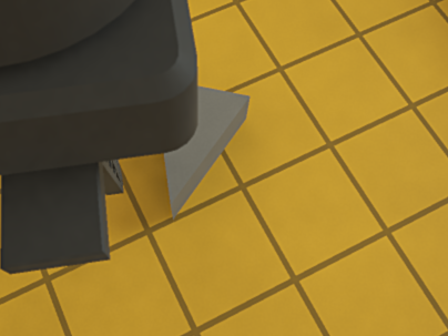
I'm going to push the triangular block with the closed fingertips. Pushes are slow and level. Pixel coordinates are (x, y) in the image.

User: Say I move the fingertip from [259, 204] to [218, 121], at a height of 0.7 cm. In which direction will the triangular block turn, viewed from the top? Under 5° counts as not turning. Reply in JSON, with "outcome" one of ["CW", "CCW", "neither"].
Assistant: {"outcome": "CCW"}
